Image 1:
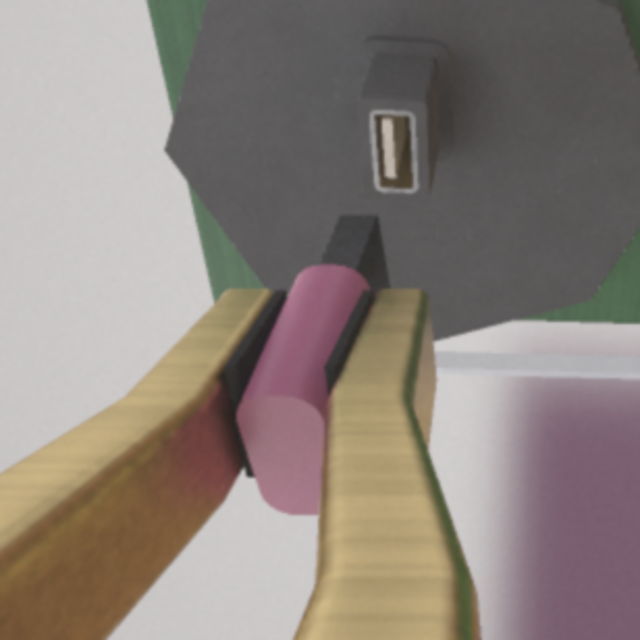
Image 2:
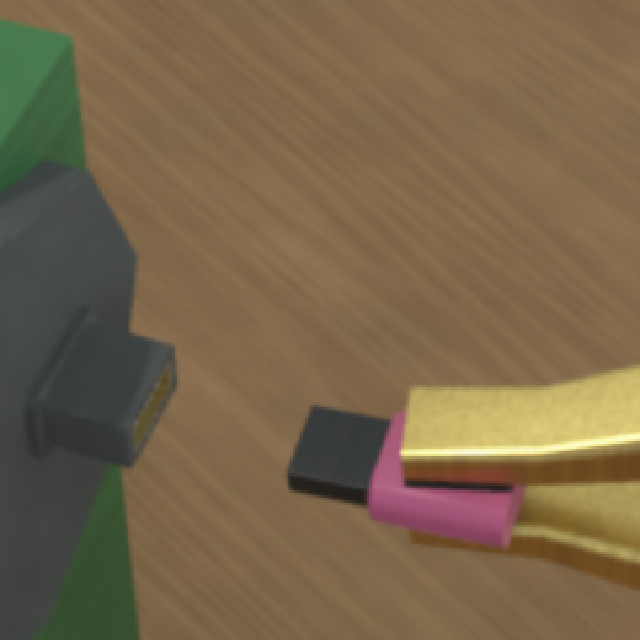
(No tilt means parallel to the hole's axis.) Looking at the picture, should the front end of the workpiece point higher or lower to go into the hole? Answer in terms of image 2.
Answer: higher
